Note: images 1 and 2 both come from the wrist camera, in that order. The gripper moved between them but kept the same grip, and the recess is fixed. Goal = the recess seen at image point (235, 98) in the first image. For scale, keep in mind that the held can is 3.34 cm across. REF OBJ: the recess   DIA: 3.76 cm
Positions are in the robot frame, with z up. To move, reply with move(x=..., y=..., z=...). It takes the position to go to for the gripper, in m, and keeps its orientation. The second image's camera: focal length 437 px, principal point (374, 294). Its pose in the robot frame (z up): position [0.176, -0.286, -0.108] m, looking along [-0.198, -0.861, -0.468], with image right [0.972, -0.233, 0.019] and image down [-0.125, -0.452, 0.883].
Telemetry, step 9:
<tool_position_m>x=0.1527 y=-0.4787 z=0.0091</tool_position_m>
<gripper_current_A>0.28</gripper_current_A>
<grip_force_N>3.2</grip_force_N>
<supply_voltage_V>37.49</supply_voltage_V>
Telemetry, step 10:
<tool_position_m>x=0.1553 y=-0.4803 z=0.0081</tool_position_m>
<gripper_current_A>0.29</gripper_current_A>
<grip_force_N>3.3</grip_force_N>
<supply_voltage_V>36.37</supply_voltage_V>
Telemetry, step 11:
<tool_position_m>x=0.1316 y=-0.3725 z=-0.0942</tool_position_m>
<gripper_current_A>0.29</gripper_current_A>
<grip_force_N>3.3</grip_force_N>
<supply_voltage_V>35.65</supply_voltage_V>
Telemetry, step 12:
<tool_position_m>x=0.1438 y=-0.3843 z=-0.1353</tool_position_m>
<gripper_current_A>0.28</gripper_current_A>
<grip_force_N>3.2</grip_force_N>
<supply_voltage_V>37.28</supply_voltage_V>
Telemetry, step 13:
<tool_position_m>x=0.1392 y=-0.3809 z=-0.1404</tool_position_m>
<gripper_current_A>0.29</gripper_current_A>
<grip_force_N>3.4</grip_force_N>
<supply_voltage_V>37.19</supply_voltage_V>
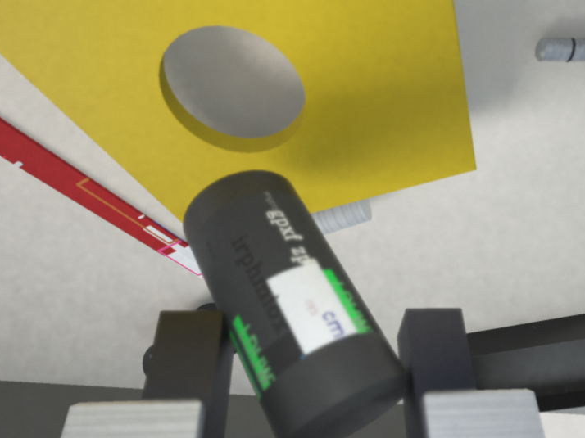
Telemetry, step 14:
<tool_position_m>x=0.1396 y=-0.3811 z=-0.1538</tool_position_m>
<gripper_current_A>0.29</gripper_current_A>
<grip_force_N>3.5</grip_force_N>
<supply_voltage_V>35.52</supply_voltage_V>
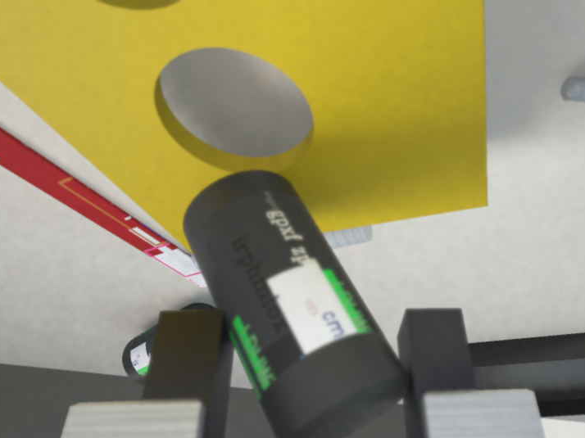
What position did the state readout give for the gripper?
x=0.1396 y=-0.3811 z=-0.1538
